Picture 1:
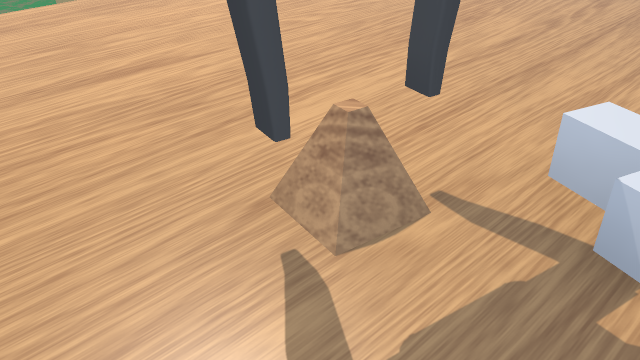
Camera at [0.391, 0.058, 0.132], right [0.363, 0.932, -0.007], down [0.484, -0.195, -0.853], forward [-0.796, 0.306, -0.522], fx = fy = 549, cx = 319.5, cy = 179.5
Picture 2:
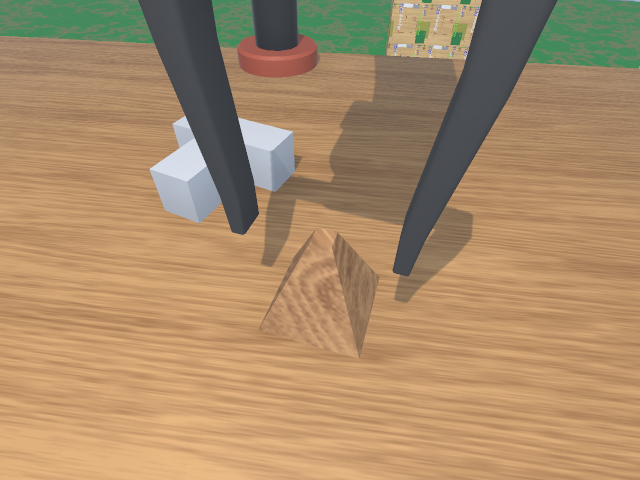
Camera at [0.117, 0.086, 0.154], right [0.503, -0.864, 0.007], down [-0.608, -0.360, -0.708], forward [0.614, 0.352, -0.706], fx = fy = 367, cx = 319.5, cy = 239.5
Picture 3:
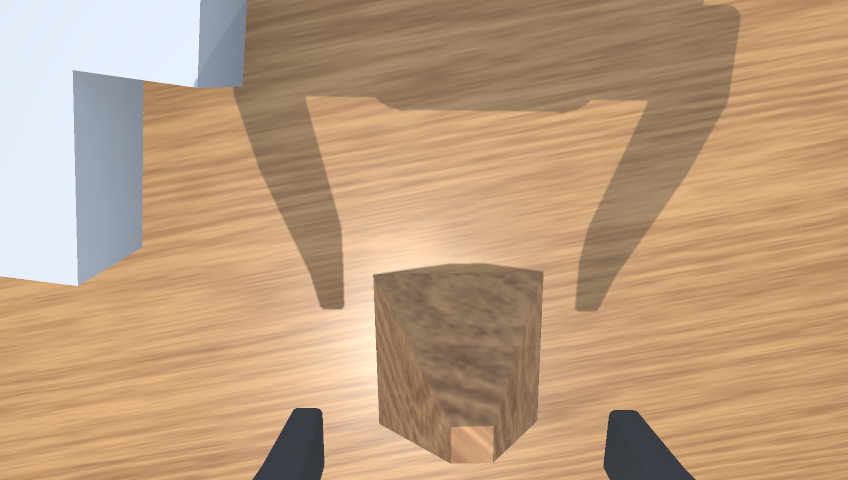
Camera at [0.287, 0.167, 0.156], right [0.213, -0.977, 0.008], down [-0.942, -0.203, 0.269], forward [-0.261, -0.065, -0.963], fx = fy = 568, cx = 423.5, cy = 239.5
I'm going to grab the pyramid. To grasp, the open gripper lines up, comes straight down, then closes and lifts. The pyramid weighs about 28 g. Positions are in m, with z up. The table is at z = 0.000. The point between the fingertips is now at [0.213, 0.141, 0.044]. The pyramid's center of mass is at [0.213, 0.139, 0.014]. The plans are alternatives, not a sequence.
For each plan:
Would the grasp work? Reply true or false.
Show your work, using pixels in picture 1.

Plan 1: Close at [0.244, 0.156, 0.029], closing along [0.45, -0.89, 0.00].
Open fingertips: [373, 211] and [470, 143]
Their height above the table: 0.029 m
Way in: clear.
Between the pads: nothing. They close 0.013 m to the side of it.
Answer: false

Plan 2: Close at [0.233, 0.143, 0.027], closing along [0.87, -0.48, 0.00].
Open fingertips: [377, 218] and [384, 131]
Their height above the table: 0.027 m
Way in: clear.
The fingers overlap it by 0.019 m from their tips.
They meet a corner or a slope.
That's too steep for friction to hold.
Answer: false

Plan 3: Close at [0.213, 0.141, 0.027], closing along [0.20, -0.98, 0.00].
Open fingertips: [283, 169] and [412, 128]
Their height above the table: 0.027 m
Way in: clear.
The fingers overlap it by 0.019 m from their tips.
Width at the pads: 0.025 m
Once gripped, the pads press on it about 25° from head-on.
Weight: about 28 g
Center of mass: [348, 176], 0.000 m horizontally from the middle of where it's gripped
The pads can hold that.
Answer: true

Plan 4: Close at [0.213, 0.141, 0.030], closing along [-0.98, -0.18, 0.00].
Open fingertips: [312, 114] and [404, 176]
Their height above the table: 0.030 m
Way in: clear.
The fingers overlap it by 0.017 m from their tips.
Width at the pads: 0.024 m
Once gripped, the pads press on it about 25° from head-on.
Weight: about 28 g
Center of mass: [348, 176], 0.002 m horizontally from the middle of where it's gripped
The pads can hold that.
Answer: true

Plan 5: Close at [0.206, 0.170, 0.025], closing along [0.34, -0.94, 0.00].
Open fingertips: [354, 157] and [453, 112]
Their height above the table: 0.025 m
Way in: a finger hits the pyramid at [338, 103].
Answer: false

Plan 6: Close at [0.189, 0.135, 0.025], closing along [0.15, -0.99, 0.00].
Open fingertips: [250, 147] and [377, 113]
Their height above the table: 0.025 m
Way in: clear.
Between the pads: nothing. They close 0.003 m to the side of it.
Answer: false
